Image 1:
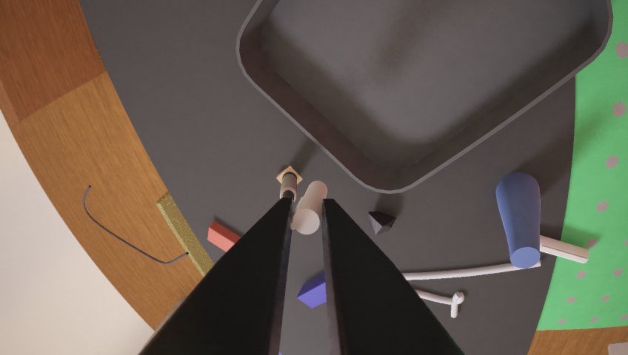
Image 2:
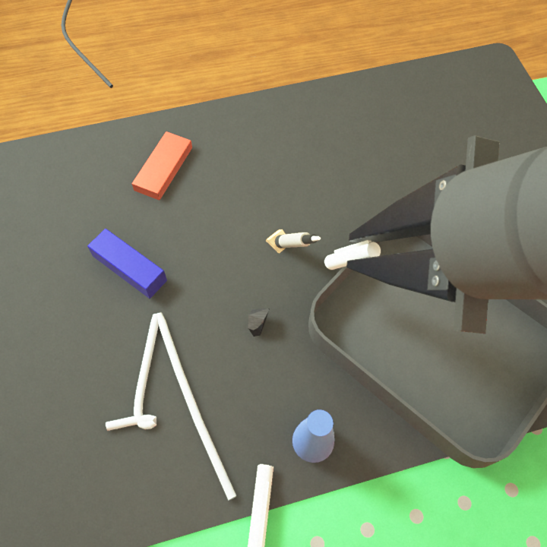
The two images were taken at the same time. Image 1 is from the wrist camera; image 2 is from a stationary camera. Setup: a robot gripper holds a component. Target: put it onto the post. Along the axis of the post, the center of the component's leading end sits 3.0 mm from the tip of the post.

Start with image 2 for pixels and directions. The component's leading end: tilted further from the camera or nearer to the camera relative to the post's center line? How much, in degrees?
3° nearer
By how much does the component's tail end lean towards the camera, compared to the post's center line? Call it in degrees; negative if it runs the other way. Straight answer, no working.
-3
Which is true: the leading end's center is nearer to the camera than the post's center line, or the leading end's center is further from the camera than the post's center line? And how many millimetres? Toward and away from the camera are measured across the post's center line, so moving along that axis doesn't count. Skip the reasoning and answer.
7.8 mm further
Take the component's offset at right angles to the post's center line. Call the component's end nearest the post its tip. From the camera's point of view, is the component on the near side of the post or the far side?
The far side.
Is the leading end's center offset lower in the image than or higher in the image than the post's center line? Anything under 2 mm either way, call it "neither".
Lower
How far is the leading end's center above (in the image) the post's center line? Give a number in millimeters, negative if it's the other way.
-18.8
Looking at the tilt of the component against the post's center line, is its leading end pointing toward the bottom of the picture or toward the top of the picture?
Down
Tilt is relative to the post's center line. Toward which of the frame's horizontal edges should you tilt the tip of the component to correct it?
Toward the top edge
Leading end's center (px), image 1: [317, 190]
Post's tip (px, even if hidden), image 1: [287, 206]
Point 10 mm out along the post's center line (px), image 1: [287, 211]
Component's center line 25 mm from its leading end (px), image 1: [313, 201]
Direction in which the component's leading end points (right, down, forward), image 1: [0.09, -0.19, 0.98]
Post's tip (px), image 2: [319, 238]
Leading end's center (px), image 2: [330, 262]
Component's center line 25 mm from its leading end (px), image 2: [348, 257]
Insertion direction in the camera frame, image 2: [-0.40, -0.02, 0.92]
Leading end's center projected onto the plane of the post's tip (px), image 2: [329, 262]
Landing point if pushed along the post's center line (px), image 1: [317, 188]
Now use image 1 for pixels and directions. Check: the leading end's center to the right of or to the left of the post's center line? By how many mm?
18.1 mm right
